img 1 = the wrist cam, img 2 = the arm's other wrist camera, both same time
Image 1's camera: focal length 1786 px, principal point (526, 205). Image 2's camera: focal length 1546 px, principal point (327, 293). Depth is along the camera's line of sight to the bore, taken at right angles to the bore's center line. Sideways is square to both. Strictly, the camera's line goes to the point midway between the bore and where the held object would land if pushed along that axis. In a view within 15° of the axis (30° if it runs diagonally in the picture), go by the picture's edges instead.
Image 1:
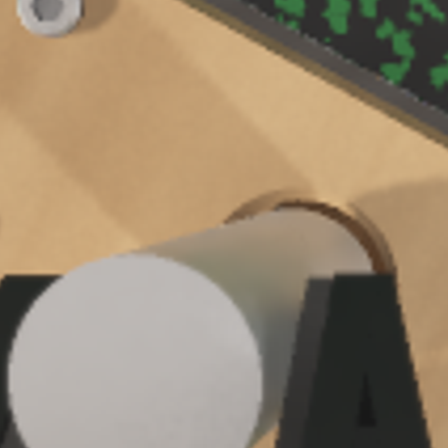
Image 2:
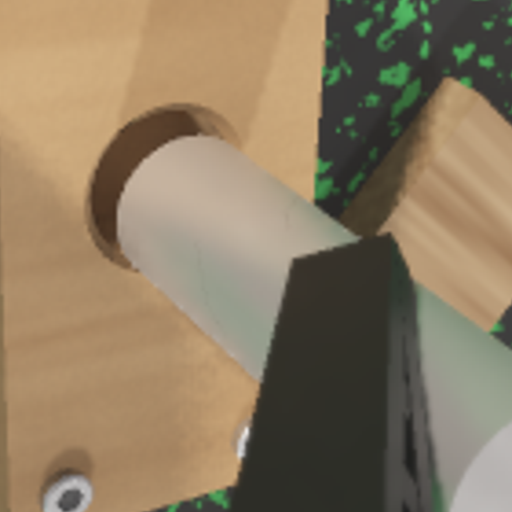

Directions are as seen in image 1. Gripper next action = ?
It's lined up and straight, so guide it straight in.
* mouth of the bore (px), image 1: (298, 287)
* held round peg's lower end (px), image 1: (291, 294)
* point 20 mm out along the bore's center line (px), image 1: (251, 313)
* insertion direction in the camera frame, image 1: [0.04, -0.05, 1.00]
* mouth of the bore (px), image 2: (167, 190)
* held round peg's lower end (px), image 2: (186, 208)
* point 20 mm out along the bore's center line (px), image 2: (281, 283)
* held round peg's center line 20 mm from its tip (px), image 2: (304, 305)
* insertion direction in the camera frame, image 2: [-0.54, -0.43, 0.72]
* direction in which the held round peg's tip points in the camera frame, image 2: [-0.54, -0.43, 0.72]
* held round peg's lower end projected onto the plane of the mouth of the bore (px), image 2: (166, 192)
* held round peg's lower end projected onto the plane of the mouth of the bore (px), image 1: (299, 289)
